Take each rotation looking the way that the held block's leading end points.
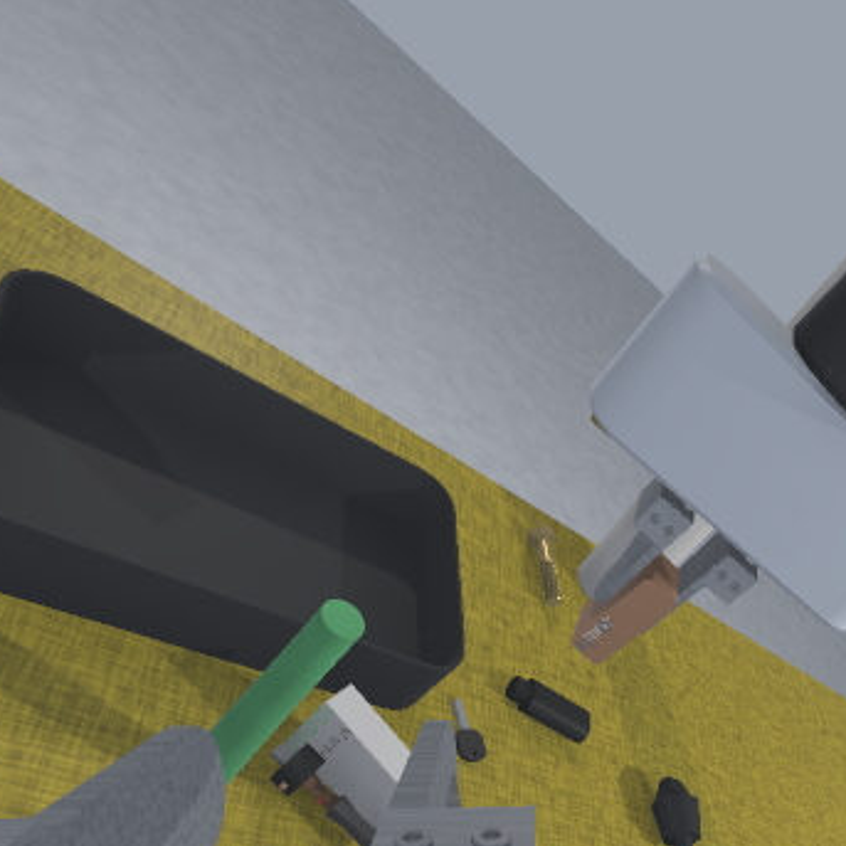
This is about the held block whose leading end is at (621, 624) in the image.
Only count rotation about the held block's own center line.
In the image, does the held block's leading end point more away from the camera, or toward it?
Toward
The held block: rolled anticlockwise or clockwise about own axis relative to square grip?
Anticlockwise
